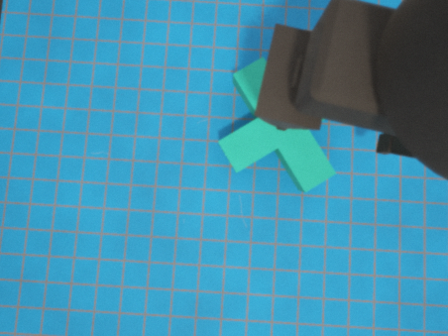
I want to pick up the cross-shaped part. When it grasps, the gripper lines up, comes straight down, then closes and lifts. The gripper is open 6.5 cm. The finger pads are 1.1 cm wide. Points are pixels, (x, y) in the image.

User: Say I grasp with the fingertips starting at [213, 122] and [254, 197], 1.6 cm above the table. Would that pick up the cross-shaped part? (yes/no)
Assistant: yes
